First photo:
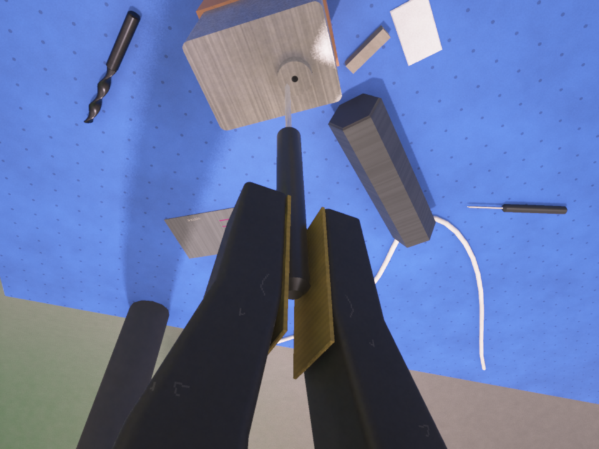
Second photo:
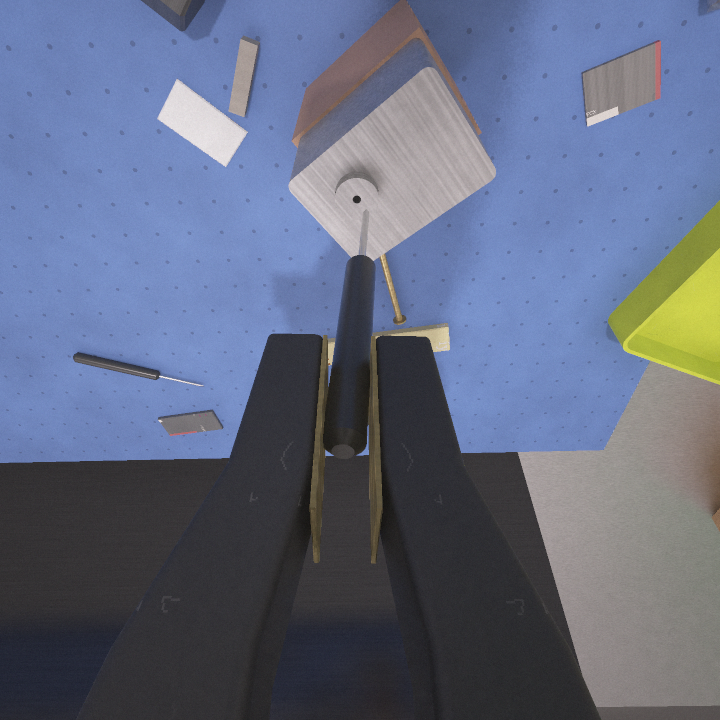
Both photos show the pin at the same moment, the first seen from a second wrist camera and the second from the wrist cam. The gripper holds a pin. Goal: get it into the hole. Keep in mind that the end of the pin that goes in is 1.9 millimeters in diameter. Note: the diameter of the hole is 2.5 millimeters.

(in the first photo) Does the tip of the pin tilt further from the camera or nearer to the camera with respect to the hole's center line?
Nearer
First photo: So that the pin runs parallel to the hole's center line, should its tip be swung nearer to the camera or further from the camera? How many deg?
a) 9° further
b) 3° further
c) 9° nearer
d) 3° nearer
b
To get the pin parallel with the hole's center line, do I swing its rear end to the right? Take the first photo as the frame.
No
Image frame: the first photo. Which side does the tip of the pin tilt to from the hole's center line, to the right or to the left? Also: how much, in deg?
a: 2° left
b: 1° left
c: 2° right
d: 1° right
a
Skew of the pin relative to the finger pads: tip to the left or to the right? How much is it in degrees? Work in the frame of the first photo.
Left, 3°
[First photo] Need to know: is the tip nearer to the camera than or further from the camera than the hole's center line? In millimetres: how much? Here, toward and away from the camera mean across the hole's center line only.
Nearer, 0.9 mm
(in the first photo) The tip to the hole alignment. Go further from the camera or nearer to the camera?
Further
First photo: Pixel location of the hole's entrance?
(294, 79)
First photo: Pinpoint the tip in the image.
(287, 83)
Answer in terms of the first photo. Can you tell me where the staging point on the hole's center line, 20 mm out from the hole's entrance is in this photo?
(294, 104)
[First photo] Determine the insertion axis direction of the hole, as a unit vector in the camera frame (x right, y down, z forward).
[0.00, -0.69, 0.73]
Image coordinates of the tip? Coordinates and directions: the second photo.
(366, 209)
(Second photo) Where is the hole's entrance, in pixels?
(356, 199)
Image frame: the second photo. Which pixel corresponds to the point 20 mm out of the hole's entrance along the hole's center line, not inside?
(356, 233)
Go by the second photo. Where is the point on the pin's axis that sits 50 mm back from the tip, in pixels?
(356, 311)
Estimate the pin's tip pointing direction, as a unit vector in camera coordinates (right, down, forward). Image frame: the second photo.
[0.05, -0.66, 0.75]
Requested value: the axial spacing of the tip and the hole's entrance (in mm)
6.4 mm
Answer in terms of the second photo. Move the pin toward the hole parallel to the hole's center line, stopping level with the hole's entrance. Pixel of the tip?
(366, 199)
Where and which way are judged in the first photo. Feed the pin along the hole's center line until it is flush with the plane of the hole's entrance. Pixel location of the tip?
(287, 76)
